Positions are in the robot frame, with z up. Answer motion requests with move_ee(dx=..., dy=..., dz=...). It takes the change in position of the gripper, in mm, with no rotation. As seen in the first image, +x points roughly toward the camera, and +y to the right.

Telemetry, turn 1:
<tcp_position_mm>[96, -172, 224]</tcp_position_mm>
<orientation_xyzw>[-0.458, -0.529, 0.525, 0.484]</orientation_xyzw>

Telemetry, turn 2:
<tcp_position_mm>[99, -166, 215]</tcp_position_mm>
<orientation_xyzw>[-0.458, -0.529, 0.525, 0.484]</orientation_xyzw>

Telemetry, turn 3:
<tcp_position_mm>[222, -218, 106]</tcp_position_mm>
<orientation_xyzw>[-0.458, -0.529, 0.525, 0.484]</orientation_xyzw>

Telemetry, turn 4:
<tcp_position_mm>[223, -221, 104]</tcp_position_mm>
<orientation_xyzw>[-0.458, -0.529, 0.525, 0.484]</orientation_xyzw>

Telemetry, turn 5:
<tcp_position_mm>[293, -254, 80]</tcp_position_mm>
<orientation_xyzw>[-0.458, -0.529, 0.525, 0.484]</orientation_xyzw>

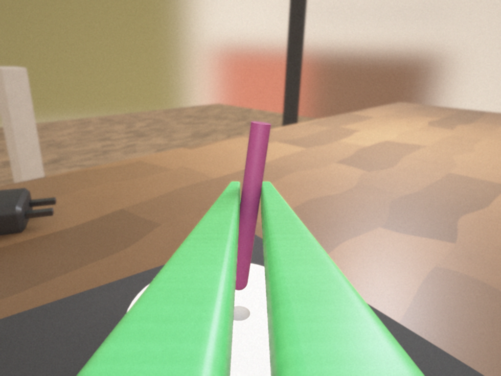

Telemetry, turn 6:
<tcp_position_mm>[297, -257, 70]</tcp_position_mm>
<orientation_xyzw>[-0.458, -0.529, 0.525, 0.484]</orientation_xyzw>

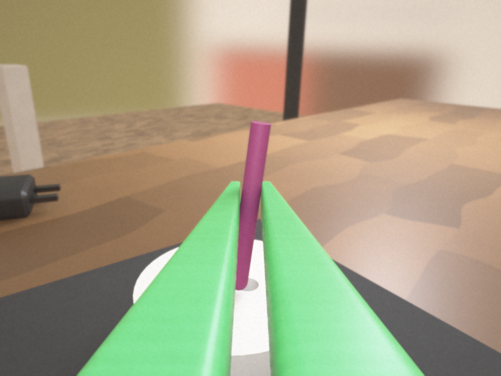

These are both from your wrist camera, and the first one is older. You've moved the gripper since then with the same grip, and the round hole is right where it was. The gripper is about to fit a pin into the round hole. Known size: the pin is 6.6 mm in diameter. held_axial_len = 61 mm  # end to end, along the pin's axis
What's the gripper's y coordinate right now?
-257 mm
